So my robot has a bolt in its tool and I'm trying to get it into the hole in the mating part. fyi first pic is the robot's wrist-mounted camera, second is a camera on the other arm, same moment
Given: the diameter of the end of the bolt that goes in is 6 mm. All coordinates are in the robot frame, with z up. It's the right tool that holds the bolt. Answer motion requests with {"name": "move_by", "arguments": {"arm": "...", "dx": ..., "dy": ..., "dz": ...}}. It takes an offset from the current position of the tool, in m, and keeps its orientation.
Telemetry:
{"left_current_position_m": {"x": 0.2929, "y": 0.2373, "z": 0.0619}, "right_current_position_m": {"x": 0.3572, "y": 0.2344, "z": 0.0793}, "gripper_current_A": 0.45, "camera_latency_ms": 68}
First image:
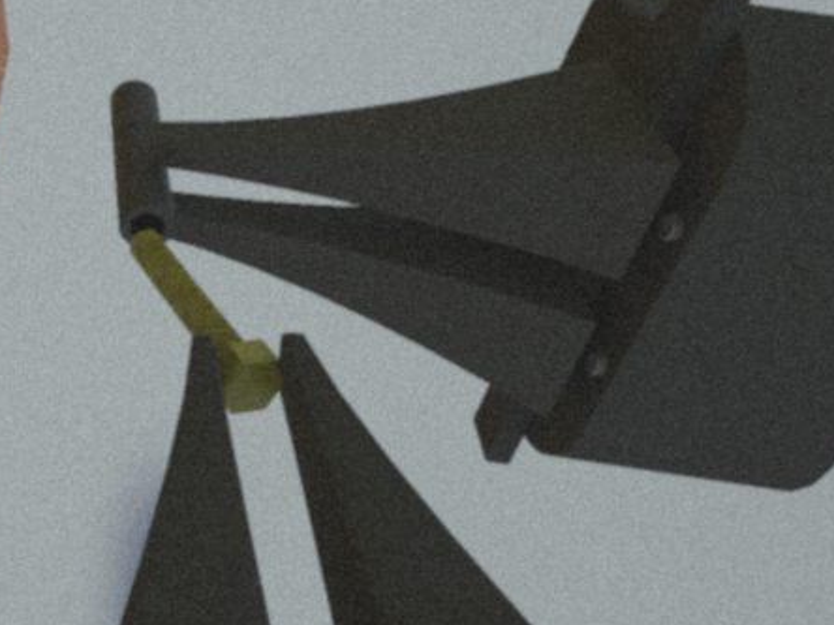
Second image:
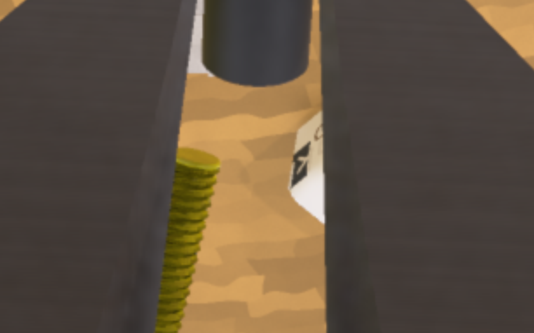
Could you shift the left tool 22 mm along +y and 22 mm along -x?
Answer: {"name": "move_by", "arguments": {"arm": "left", "dx": -0.0220, "dy": 0.0220, "dz": 0.0000}}
